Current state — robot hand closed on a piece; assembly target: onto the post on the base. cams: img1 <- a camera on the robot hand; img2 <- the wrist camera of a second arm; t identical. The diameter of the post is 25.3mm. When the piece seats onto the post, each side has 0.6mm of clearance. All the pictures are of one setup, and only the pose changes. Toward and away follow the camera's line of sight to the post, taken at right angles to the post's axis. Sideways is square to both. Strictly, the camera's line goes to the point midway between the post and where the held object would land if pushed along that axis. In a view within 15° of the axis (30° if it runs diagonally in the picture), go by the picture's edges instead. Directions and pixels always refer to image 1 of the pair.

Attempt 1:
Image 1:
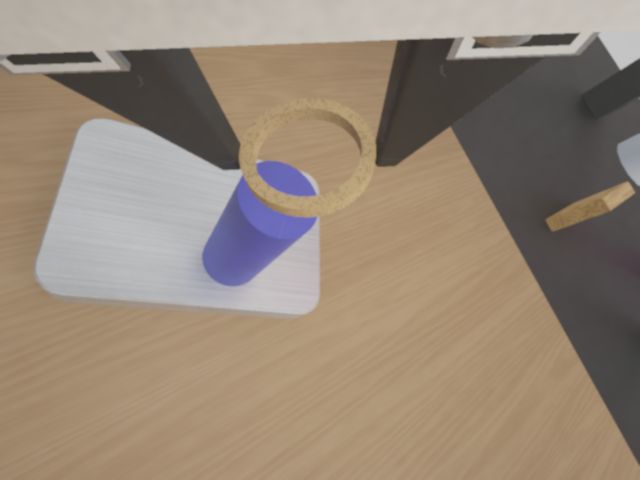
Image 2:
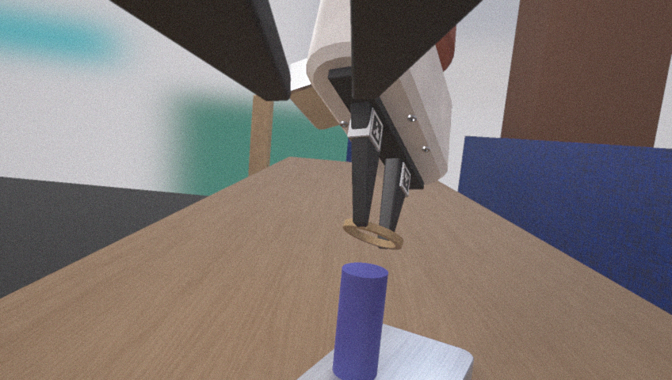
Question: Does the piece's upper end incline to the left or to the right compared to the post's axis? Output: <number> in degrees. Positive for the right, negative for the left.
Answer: -26
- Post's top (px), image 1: x=280, y=198
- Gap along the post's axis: 1.83 cm

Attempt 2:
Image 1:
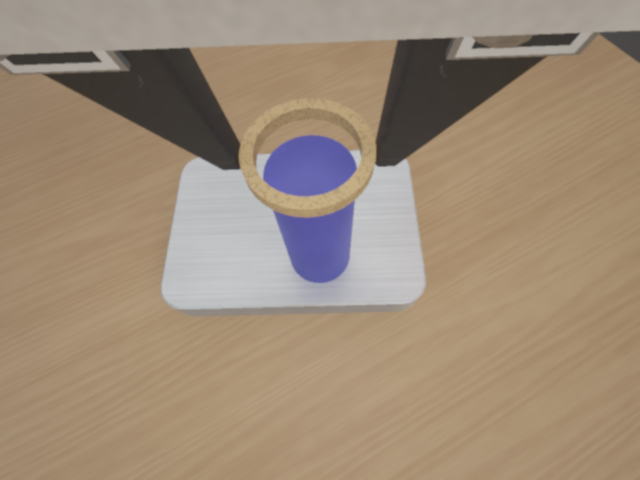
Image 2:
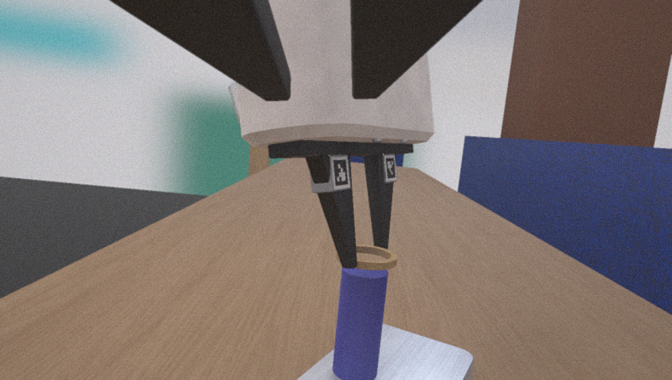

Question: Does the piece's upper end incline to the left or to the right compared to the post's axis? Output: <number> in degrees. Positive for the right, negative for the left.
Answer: 0
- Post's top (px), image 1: x=309, y=172
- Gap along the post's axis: 0.55 cm

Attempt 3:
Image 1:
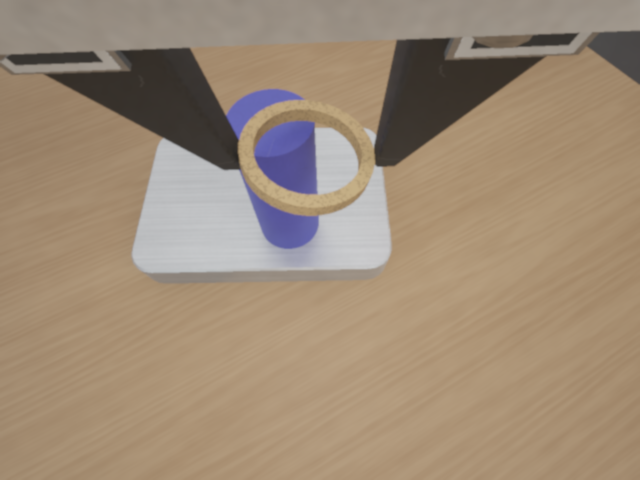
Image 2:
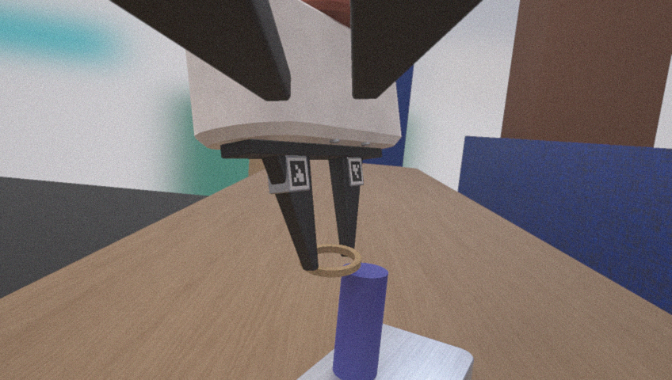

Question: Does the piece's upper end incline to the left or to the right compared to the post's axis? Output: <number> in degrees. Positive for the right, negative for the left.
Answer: 9
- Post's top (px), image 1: x=269, y=121
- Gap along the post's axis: 0.26 cm

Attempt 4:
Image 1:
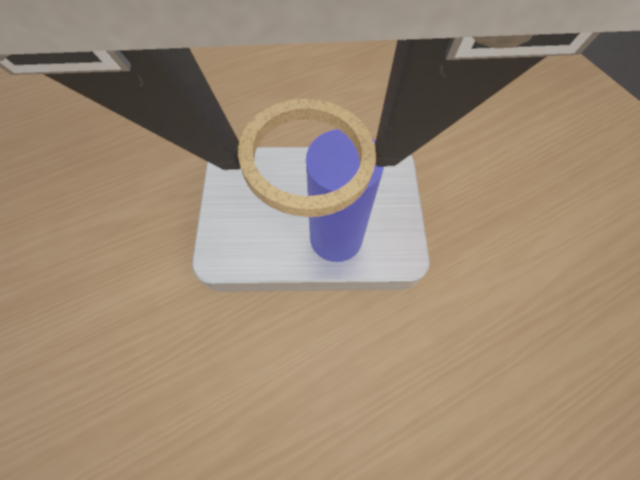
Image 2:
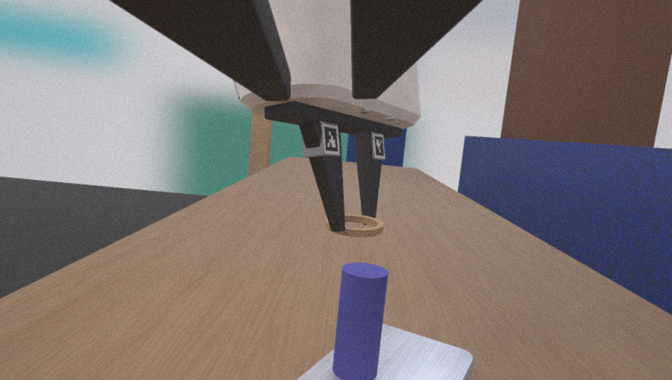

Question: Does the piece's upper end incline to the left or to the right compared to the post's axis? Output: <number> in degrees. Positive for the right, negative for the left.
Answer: 3
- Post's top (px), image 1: x=345, y=159
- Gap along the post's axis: 1.86 cm

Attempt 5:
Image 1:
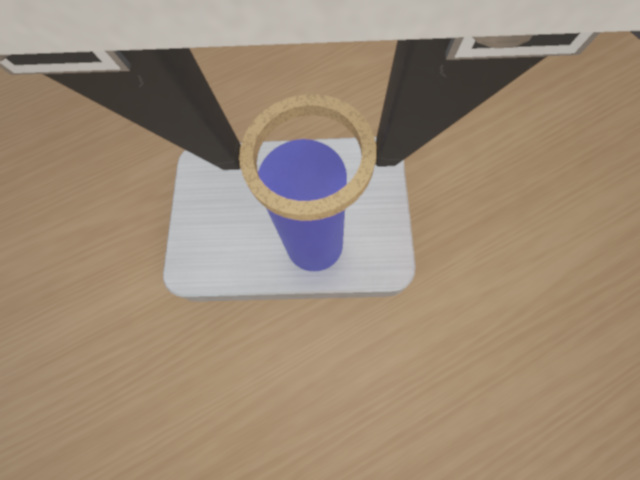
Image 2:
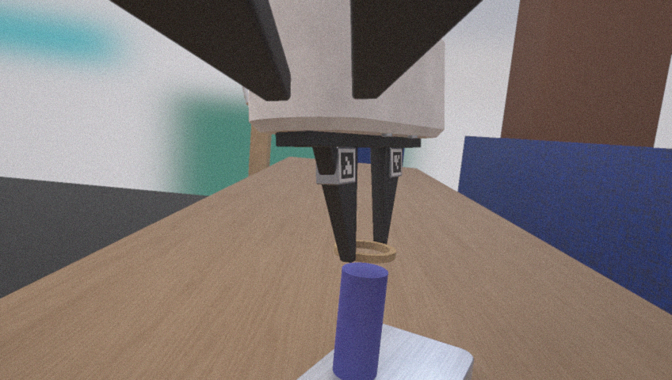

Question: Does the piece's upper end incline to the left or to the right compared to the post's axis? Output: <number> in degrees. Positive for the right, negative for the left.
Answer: -2
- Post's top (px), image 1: x=301, y=177
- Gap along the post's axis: 0.93 cm
